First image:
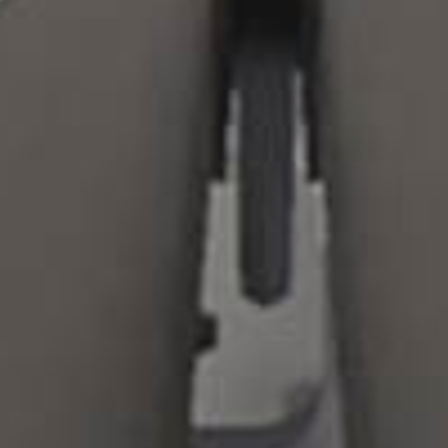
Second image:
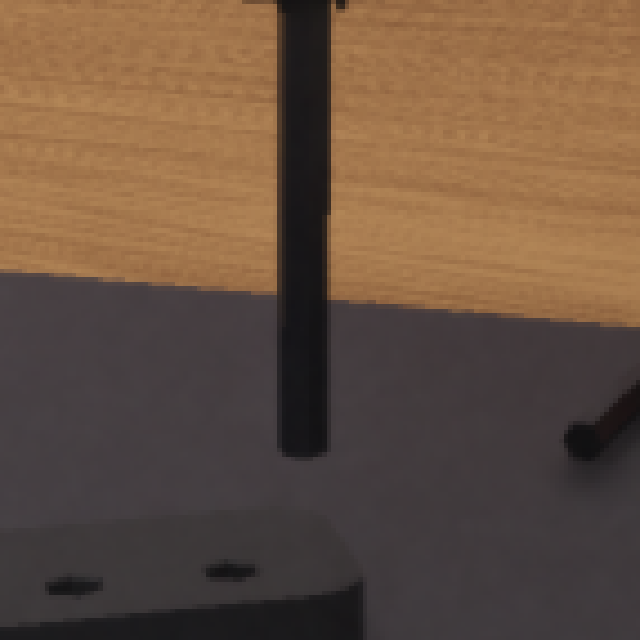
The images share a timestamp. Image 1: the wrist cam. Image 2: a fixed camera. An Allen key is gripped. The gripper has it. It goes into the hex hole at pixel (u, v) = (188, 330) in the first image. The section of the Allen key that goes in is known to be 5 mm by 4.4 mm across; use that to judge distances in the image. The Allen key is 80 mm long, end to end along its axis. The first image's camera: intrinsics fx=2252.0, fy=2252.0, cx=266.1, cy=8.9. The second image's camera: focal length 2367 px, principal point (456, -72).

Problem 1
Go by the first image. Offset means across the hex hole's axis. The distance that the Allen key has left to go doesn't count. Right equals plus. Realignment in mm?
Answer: -7 mm
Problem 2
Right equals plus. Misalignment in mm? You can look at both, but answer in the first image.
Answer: 7 mm
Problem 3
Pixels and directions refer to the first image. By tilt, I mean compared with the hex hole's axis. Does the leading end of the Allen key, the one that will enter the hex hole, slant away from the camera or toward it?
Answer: away
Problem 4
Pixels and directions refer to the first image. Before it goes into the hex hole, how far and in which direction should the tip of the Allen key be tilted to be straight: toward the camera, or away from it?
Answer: 3° toward the camera
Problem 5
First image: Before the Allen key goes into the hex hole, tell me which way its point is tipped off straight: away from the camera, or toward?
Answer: Away
